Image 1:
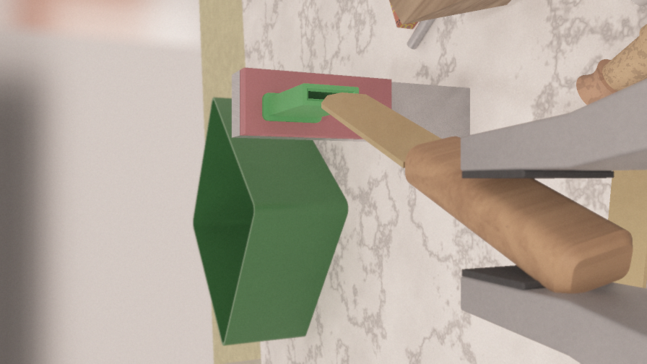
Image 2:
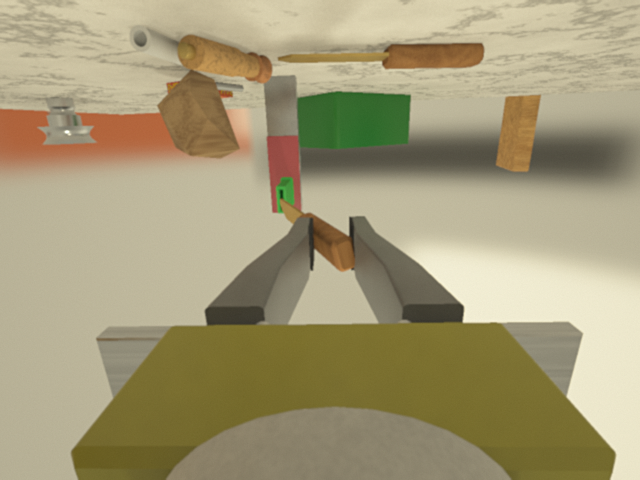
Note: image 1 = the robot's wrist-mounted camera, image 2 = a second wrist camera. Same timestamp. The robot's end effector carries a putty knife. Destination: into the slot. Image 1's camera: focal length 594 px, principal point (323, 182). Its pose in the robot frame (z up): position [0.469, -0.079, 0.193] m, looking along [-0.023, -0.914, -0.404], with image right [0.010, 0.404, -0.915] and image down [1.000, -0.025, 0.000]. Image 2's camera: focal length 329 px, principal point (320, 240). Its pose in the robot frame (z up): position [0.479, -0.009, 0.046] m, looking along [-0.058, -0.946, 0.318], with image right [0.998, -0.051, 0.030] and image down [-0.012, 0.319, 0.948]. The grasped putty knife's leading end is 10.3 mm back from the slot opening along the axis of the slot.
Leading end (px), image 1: (334, 95)
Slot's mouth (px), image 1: (331, 95)
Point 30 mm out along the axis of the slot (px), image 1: (369, 83)
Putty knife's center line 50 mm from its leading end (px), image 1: (404, 140)
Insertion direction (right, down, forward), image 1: [-0.40, 0.00, 0.91]
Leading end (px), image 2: (281, 206)
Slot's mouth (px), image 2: (281, 200)
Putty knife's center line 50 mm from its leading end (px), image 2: (300, 221)
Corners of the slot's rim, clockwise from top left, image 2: (279, 189), (282, 189), (283, 210), (280, 210)
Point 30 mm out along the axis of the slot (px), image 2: (276, 208)
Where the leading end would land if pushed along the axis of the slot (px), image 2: (283, 204)
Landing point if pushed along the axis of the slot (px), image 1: (322, 98)
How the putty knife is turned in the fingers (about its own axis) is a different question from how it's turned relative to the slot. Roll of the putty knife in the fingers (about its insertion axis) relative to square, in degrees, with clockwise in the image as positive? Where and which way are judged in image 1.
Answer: -14°
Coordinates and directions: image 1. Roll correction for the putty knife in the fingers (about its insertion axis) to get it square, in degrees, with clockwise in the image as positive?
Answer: 14°
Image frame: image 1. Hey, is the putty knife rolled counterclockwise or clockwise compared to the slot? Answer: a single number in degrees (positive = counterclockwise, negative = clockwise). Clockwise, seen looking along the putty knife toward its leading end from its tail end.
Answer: 14
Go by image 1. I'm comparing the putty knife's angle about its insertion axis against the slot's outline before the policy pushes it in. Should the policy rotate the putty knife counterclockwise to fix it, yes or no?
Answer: No.
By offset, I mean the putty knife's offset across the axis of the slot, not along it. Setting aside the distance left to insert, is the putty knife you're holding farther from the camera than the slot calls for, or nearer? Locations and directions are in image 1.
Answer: Nearer
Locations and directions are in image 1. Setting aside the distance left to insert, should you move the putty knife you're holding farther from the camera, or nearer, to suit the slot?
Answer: Farther
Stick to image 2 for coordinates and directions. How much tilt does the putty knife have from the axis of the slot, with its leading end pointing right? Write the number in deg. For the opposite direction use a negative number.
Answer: -22
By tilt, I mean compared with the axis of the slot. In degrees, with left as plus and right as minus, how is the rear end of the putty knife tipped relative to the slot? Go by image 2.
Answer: -22°
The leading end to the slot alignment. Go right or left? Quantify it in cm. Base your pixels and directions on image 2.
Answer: Left, 0.14 cm
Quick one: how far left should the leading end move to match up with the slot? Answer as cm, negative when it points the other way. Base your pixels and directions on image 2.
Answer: 0.14
